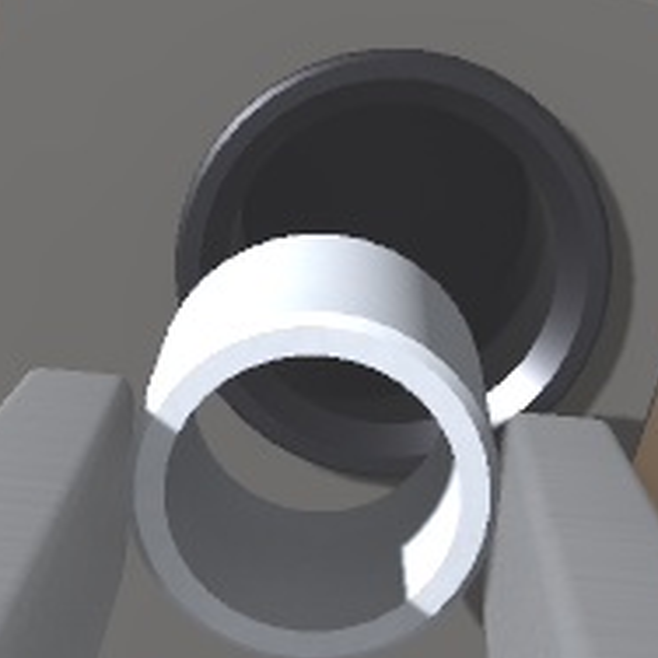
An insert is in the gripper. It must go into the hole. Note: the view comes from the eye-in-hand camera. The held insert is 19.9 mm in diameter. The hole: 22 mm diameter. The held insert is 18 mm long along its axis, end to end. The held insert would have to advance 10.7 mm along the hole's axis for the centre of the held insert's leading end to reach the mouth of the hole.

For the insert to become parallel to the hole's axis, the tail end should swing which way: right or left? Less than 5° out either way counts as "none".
none
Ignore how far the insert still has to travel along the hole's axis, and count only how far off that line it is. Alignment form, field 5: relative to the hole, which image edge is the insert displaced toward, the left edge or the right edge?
Left edge
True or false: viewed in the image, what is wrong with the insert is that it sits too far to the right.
False
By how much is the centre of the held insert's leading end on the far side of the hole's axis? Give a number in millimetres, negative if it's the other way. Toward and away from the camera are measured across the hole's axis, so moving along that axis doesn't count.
4.4
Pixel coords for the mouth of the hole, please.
(394, 274)
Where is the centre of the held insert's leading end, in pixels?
(320, 393)
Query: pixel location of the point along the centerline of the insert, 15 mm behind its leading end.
(313, 479)
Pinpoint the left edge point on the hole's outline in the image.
(228, 284)
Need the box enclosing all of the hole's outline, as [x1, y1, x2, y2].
[228, 108, 560, 430]
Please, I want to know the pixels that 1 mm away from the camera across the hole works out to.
14.8
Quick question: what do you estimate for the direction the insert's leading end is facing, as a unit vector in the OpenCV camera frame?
[-0.01, -0.36, 0.93]
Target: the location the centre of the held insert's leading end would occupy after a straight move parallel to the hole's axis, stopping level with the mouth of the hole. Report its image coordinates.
(320, 343)
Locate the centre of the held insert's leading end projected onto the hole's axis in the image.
(400, 318)
